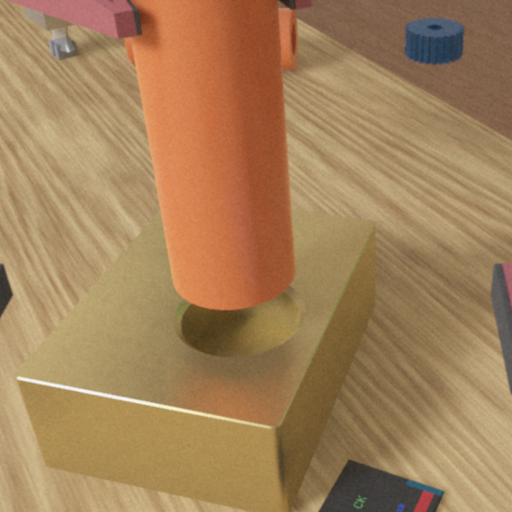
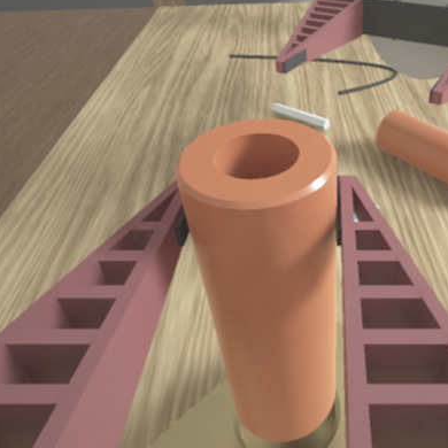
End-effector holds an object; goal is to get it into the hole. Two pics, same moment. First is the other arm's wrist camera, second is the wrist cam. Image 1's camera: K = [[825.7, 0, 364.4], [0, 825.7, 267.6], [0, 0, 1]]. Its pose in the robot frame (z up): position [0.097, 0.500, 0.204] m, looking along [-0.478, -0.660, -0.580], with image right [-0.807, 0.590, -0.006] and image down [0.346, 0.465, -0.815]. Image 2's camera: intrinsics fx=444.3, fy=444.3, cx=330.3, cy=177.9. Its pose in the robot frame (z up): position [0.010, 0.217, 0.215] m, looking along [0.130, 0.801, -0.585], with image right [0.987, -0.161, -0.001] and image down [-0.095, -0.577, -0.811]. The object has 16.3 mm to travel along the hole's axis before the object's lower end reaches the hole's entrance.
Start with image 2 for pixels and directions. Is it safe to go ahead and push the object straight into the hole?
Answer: Yes. It's lined up and straight, so slide it straight in.

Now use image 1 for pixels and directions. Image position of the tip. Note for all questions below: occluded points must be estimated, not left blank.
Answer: (234, 272)

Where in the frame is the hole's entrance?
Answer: (240, 313)

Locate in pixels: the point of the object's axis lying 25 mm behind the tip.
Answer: (226, 203)

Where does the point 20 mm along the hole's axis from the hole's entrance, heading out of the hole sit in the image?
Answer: (233, 262)

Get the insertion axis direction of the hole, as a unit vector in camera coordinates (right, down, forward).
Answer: [0.01, 0.81, 0.58]

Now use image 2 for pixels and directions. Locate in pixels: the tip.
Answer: (284, 388)

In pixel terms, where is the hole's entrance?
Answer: (287, 409)

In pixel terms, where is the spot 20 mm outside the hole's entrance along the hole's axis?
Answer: (284, 382)

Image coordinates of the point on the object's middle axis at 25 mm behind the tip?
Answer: (280, 348)

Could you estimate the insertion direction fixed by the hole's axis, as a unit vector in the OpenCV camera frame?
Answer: [0.00, 0.81, 0.58]

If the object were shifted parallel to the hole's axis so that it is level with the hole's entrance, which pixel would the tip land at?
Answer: (287, 410)

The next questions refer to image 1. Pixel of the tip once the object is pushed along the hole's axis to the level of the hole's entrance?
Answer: (239, 313)
